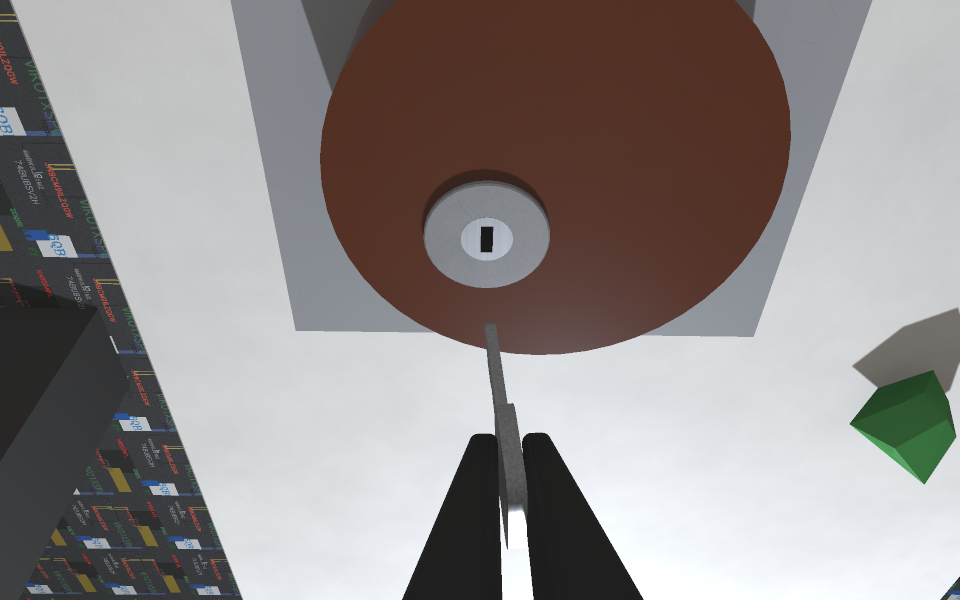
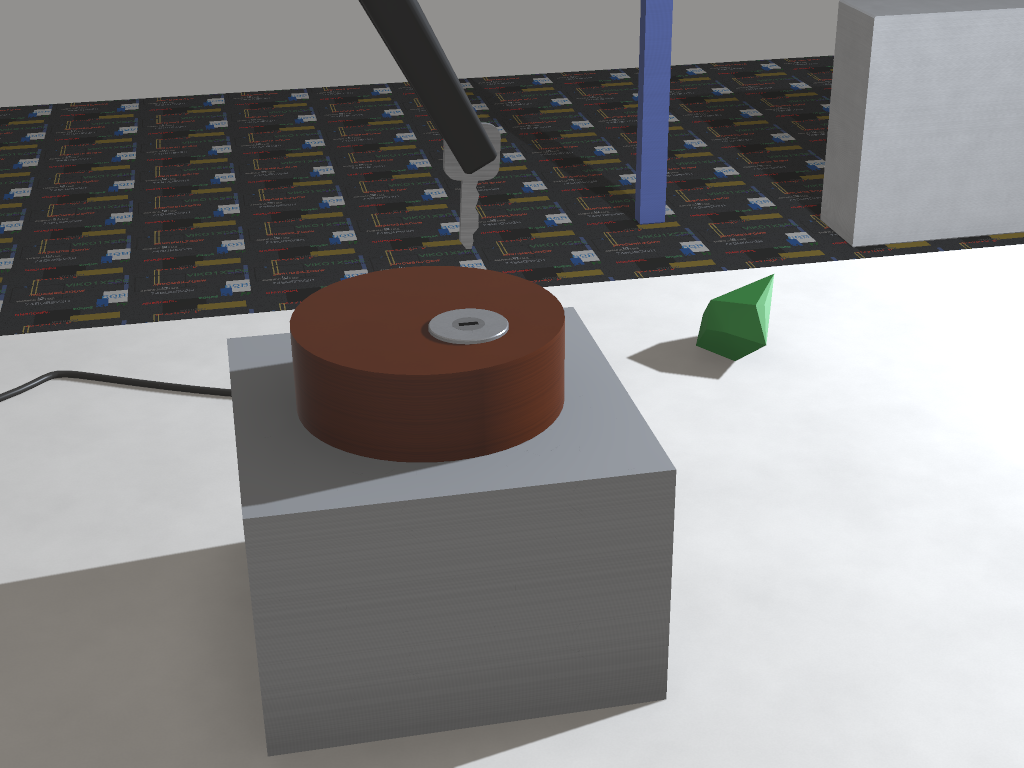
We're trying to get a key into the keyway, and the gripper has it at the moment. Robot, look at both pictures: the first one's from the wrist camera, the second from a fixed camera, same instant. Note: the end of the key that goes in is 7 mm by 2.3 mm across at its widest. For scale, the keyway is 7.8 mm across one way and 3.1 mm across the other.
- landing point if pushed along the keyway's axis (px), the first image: [487, 241]
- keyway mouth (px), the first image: [486, 239]
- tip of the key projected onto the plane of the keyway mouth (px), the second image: [470, 323]
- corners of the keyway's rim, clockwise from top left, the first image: [480, 226], [493, 226], [492, 252], [480, 252]
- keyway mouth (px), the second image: [468, 323]
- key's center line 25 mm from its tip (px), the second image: [470, 183]
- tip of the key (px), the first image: [489, 325]

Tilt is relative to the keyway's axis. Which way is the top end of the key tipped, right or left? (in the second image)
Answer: It's tipped right.
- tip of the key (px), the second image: [468, 248]

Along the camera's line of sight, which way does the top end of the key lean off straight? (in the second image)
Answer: Away from the camera

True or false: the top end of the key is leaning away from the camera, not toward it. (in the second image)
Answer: True
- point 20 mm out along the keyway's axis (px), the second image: [467, 276]
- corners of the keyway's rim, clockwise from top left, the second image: [458, 323], [477, 321], [478, 324], [459, 326]
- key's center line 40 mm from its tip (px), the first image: [512, 489]
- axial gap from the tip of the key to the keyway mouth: 31 mm

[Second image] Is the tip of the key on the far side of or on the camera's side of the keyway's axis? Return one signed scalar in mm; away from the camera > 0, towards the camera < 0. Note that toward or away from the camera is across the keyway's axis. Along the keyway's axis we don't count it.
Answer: 0
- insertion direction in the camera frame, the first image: [0.00, -0.64, 0.77]
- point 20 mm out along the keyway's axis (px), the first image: [487, 289]

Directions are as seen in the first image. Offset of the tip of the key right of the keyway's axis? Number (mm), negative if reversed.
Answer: 0
